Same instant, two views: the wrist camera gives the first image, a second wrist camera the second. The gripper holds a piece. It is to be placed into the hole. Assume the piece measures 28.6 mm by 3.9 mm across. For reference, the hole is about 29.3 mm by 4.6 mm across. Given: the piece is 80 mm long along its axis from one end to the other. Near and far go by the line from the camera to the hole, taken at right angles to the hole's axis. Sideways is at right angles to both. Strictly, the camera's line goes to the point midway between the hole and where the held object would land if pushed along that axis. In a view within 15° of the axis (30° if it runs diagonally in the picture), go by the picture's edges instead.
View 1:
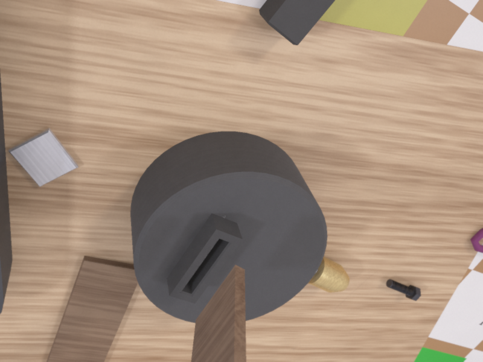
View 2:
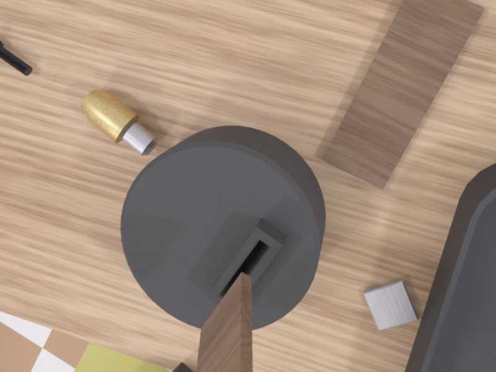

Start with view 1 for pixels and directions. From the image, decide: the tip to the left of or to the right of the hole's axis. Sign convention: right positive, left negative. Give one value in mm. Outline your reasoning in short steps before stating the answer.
Tip at (219, 294), hole at (205, 268)
Gap along the axis ≈ 19.0 mm
Pushed straight in, it lands at (211, 260)
Its miss has a component of 7.5 px right
Scale that way ≈ 2.55 px/mm
Offset = 7.5 / 2.55 = 2.9 mm
Answer: +2.9
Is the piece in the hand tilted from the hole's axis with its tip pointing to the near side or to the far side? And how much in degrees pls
10° to the far side
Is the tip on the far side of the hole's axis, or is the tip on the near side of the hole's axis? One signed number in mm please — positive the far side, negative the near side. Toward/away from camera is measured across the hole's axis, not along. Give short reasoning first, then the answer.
View 1: tip at (219, 294), hole at (205, 268)
View 2: tip at (225, 303), hole at (243, 271)
Let g be the gap along the axis, d the offset away from view 1's camera, and s the offset to the right in view 1
s ≈ 3.0 mm
In view 1 it looks 10.6 mm out along the axis: 0.68 g + 0.73 d - 0.01 s = 10.6
In view 2 it looks 12.6 mm out along the axis: 0.47 g - 0.75 d + 0.47 s = 12.6
Solving: g = 18.9 mm, d = -3.1 mm
Answer: -3.1
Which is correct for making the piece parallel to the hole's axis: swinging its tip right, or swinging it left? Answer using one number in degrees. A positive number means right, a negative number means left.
-10
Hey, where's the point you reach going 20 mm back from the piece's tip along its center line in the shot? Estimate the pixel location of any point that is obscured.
(217, 332)
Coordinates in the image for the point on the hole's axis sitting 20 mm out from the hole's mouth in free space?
(213, 304)
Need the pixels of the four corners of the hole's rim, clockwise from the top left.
(219, 239), (229, 243), (191, 295), (182, 292)
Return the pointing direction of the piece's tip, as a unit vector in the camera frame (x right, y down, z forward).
[0.00, -0.42, 0.91]
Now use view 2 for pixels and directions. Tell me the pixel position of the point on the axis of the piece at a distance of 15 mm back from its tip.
(224, 331)
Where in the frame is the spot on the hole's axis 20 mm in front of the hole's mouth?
(231, 296)
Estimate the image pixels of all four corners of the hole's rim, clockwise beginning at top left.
(259, 240), (269, 247), (228, 301), (219, 295)
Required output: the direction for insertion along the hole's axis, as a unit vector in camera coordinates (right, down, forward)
[0.21, -0.28, 0.94]
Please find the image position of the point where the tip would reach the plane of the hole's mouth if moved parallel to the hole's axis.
(237, 279)
